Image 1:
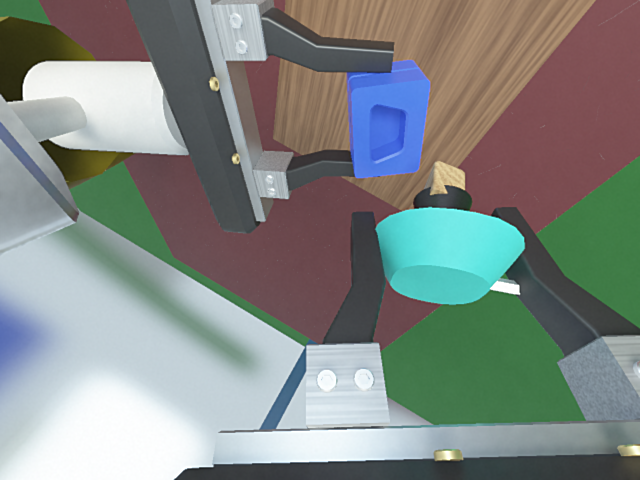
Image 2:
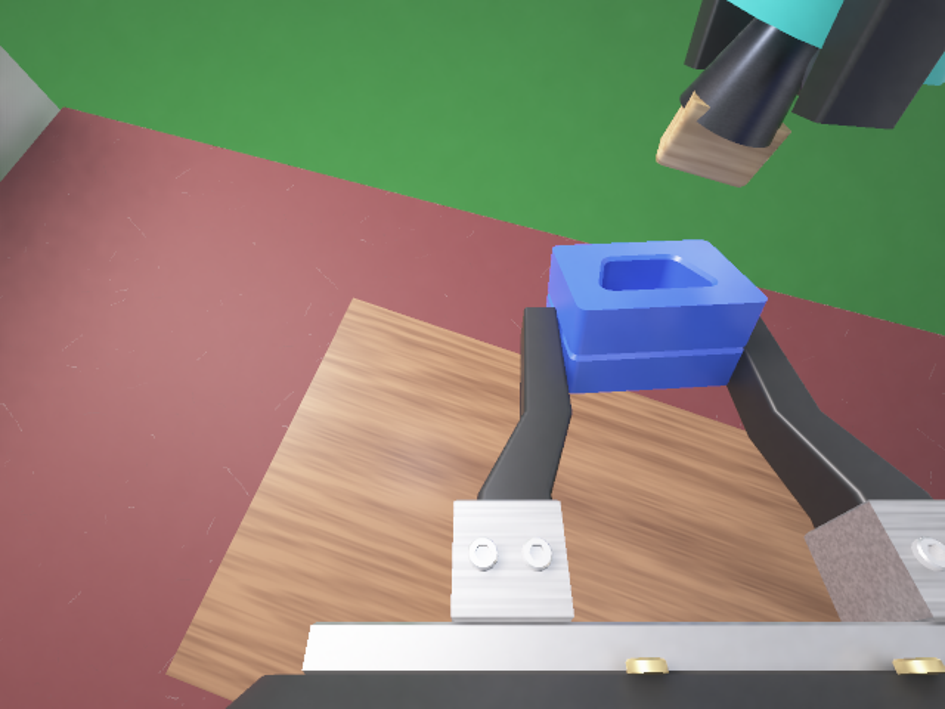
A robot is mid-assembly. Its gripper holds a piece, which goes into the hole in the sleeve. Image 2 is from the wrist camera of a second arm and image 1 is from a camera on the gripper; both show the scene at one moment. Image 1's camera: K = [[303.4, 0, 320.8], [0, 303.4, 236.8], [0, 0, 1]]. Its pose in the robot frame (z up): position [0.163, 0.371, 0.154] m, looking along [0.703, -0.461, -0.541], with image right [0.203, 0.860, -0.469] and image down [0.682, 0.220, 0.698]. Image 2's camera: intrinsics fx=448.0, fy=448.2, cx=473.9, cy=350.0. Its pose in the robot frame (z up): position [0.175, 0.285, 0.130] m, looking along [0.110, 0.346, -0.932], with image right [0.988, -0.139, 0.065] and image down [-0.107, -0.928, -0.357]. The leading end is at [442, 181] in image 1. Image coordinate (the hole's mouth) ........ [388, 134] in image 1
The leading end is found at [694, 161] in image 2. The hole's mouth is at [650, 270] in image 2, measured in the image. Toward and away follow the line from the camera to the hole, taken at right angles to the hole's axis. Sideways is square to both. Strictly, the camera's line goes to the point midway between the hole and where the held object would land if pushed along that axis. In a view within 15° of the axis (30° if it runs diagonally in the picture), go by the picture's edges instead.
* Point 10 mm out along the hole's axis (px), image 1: [393, 147]
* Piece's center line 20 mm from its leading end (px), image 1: [440, 226]
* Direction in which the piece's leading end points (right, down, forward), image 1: [0.23, -0.86, 0.46]
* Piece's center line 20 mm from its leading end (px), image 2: [762, 68]
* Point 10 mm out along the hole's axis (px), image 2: [661, 227]
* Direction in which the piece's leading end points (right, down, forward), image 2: [-0.25, 0.55, 0.80]
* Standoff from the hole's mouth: 17.0 mm
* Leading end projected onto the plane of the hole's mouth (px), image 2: [674, 232]
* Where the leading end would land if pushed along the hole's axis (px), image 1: [430, 158]
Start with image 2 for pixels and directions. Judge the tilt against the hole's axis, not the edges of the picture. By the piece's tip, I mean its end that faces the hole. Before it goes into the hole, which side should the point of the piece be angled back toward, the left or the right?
It should be angled back toward the right.
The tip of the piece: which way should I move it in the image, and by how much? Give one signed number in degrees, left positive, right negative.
-20°
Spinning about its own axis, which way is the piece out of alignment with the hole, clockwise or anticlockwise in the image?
It's out clockwise.
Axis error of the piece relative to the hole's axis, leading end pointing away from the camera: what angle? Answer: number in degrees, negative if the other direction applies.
8
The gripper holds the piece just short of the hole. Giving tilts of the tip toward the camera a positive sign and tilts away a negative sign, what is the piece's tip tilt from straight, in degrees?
-8°
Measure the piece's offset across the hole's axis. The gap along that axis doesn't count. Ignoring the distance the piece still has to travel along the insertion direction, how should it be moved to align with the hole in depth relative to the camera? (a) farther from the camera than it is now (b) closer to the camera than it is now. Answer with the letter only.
b
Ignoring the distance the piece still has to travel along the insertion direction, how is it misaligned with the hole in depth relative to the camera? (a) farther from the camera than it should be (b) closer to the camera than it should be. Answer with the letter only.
a
